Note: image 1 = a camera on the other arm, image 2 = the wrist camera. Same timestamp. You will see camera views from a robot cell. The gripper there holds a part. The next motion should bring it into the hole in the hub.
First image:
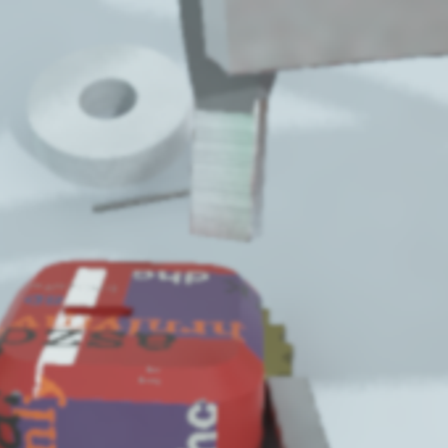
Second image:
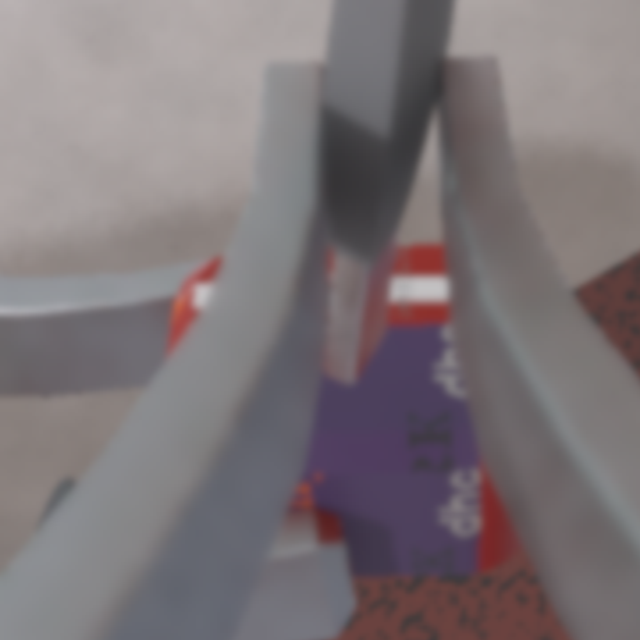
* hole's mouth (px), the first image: (97, 310)
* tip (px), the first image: (224, 236)
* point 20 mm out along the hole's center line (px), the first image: (94, 111)
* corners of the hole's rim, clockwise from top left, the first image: (65, 304), (134, 306), (131, 317), (60, 315)
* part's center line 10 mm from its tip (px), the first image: (229, 133)
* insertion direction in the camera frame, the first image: [0.01, 0.94, 0.34]
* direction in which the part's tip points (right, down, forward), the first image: [-0.02, 0.97, 0.23]
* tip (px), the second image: (354, 352)
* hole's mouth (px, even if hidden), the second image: (332, 308)
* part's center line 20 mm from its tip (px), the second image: (376, 167)
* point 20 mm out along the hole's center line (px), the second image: (322, 137)
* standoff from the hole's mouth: 7.5 mm
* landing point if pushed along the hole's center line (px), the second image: (358, 415)
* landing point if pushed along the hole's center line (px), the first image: (222, 307)
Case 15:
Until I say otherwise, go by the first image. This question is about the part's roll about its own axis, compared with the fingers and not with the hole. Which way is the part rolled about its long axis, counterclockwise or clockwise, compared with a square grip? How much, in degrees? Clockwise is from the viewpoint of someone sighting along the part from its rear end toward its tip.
25 degrees clockwise
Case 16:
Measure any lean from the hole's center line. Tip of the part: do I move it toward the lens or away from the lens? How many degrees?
Away from the lens, 7°
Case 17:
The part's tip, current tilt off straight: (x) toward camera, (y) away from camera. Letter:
x
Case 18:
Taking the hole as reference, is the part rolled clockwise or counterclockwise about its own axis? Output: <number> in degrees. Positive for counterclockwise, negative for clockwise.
-25
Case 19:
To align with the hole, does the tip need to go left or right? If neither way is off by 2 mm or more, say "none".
left
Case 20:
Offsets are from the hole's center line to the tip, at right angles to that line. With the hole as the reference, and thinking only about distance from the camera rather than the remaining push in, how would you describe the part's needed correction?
Closer to the camera
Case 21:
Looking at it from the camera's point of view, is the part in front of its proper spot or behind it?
behind
